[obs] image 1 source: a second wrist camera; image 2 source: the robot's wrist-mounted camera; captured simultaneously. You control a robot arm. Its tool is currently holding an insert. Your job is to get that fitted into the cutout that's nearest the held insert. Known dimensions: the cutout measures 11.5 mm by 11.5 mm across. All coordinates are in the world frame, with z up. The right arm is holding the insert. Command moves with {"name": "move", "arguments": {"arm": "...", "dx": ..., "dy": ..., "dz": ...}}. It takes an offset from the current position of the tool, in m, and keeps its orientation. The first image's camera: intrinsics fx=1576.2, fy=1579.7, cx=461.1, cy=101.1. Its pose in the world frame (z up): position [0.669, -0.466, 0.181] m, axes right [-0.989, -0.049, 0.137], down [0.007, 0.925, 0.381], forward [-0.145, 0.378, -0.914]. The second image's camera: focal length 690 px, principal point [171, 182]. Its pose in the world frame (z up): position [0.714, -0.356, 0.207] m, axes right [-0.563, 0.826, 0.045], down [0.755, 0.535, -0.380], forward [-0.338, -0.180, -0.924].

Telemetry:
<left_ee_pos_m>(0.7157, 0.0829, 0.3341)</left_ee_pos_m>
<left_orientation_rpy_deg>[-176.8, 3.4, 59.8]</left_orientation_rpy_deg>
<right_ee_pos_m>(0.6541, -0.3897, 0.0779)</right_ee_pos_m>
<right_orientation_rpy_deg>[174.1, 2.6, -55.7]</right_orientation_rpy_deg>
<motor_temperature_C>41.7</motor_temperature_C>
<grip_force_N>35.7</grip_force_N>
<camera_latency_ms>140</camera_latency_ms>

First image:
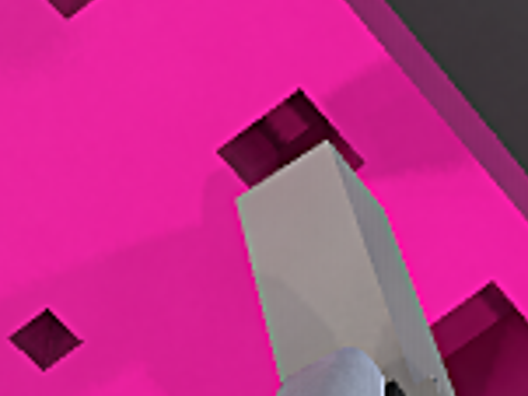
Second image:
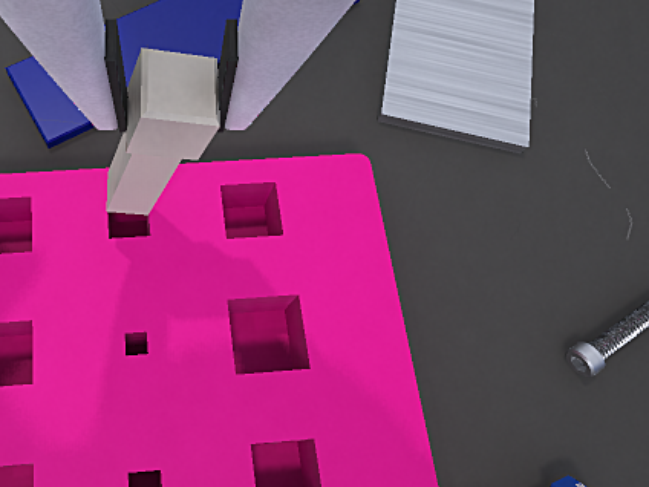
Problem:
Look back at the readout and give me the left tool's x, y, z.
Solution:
(0.7157, 0.0829, 0.3341)
